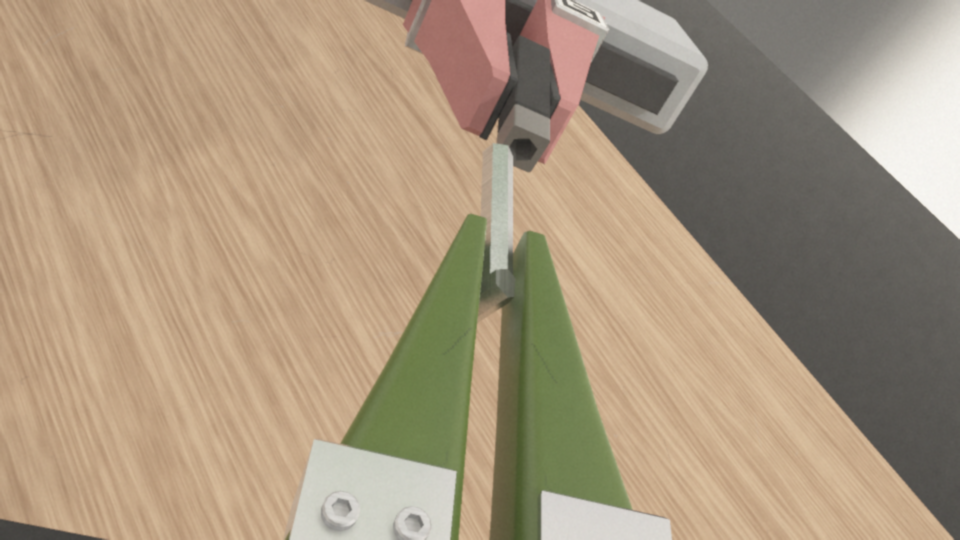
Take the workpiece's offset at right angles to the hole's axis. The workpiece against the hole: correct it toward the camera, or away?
away
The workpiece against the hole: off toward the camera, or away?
toward the camera
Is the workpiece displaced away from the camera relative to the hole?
No
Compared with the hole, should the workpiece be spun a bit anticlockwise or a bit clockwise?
anticlockwise
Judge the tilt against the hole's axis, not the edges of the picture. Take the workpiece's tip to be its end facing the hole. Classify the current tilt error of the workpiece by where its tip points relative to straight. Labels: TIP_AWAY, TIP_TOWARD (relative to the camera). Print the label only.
TIP_TOWARD
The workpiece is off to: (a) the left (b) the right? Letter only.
a
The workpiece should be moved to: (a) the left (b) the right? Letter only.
b
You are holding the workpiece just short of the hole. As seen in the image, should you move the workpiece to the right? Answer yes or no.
Yes
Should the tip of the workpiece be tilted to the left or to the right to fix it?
The tip should be tilted to the right.
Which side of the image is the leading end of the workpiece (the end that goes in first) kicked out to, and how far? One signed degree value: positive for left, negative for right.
2°
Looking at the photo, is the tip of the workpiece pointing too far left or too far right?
It's pointing too far left.
